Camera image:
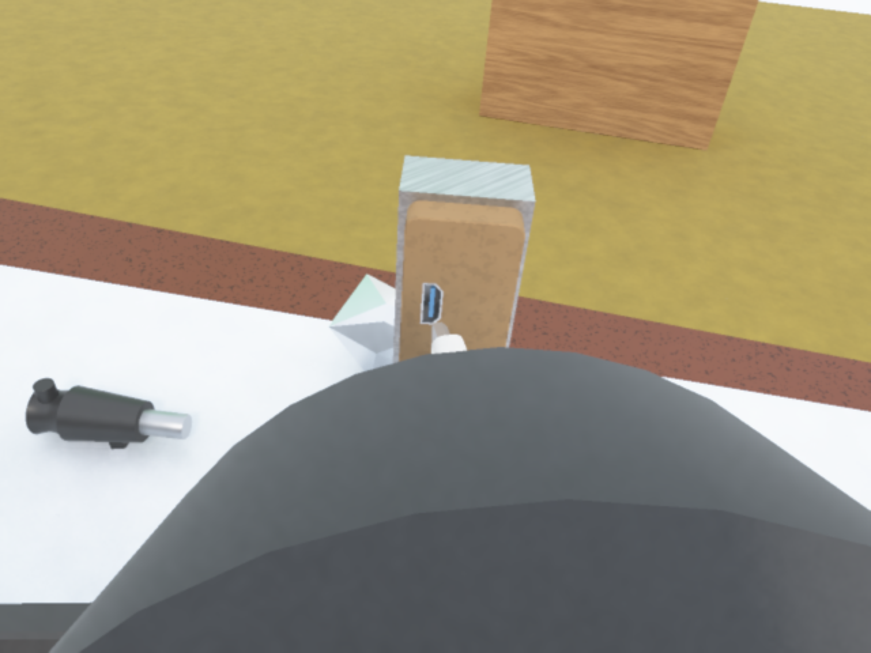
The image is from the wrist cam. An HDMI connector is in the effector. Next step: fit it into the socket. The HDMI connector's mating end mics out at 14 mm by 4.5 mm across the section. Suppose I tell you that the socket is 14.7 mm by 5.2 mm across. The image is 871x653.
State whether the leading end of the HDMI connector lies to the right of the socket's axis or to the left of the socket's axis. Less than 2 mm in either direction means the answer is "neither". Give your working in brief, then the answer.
Tip at (438, 339), socket at (431, 304)
Gap along the axis ≈ 12.3 mm
Pushed straight in, it lands at (440, 314)
Its miss has a component of 9.2 px to the right
Scale that way ≈ 3.19 px/mm
Offset = 9.2 / 3.19 = 2.9 mm
=> Right

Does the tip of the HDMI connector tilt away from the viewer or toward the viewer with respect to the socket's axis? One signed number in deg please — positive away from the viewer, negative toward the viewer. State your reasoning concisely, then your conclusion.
Tip at (438, 339)
10 mm back along its center line: (446, 361)
If it were straight, that would be at (437, 361)
The difference has a component of 0.4 px away from the viewer
At about 2.57 px/mm, that's 0.4 / 2.57 = 0.2 mm
Its rear end leans asin(0.2 / 10) = 1° that way, so its tip points toward the viewer
=> -1

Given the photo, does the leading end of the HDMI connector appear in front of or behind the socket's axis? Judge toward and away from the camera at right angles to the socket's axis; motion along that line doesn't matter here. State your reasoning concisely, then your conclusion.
Tip at (438, 339), socket at (431, 304)
Gap along the axis ≈ 12.3 mm
Pushed straight in, it lands at (440, 314)
Its miss has a component of 9.3 px away from the viewer
Scale that way ≈ 2.53 px/mm
Offset = 9.3 / 2.53 = 3.7 mm
=> Behind

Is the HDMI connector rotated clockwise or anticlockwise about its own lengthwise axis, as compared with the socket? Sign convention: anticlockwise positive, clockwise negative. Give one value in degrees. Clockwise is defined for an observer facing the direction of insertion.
2

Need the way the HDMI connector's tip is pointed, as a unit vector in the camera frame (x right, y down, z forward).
[-0.22, -0.63, 0.75]

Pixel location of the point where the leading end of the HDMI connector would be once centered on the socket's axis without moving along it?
(429, 329)

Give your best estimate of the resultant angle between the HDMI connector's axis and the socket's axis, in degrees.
15
